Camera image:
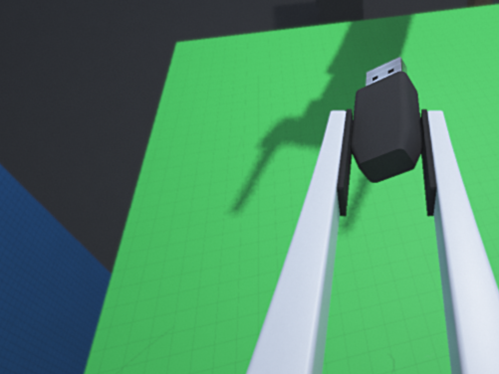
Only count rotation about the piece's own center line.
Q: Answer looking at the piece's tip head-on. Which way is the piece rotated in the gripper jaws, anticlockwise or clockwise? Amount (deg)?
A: clockwise, 28.5°
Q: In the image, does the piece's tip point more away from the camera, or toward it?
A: away
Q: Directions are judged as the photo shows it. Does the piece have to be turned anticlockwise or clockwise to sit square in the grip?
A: clockwise
